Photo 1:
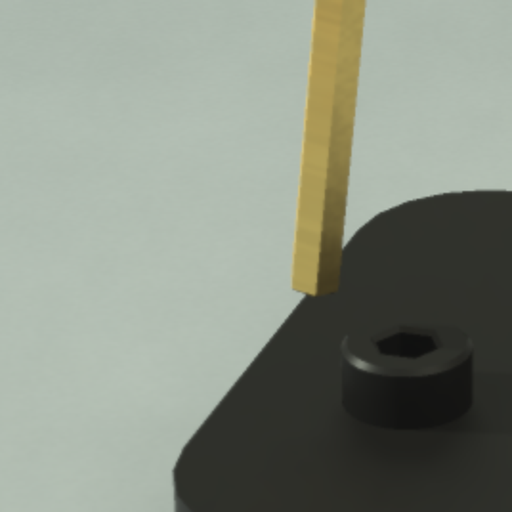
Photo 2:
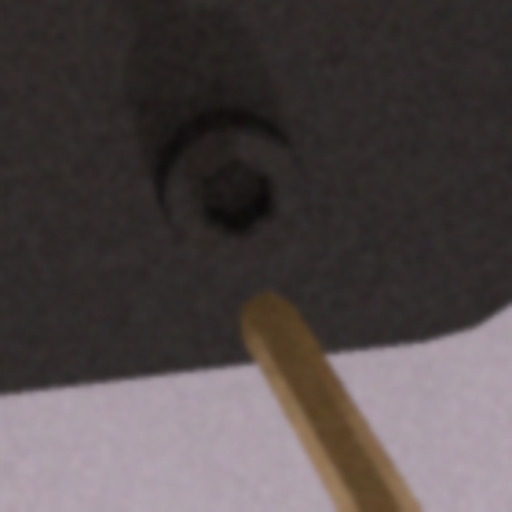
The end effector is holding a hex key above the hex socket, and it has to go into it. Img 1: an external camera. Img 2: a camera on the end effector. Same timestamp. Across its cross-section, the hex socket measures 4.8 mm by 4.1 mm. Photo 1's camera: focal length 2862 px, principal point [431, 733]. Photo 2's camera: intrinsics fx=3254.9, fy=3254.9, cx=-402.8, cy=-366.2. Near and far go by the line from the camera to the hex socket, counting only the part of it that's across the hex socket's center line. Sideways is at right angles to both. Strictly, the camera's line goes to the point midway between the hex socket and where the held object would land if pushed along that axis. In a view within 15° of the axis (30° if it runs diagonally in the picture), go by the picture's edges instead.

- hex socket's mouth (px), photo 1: [406, 341]
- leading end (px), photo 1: [314, 286]
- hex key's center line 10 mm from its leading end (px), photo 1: [325, 157]
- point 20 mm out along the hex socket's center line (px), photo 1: [402, 77]
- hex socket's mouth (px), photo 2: [239, 200]
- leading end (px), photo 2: [266, 319]
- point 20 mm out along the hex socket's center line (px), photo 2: [296, 307]
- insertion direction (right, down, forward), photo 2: [0.03, -0.14, 0.99]
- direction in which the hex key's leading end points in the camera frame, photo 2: [0.06, -0.03, 1.00]
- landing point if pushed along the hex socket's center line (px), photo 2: [257, 300]
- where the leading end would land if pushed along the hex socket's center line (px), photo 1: [315, 332]

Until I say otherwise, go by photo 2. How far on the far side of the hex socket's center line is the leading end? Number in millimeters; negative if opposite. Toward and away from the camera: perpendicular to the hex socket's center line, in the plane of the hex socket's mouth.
6.6

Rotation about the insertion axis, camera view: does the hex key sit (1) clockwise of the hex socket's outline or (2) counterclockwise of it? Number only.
1

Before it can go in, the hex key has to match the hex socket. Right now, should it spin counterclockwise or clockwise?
counterclockwise

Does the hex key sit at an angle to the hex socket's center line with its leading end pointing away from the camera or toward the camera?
away

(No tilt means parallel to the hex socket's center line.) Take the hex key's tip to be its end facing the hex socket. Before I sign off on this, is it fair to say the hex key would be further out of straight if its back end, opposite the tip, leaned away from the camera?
No

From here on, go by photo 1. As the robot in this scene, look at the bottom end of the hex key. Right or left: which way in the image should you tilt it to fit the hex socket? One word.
right

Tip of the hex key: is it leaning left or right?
Left.

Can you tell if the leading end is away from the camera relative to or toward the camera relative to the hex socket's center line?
away

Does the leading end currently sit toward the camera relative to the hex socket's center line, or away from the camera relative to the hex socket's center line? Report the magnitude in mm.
1.9 mm away
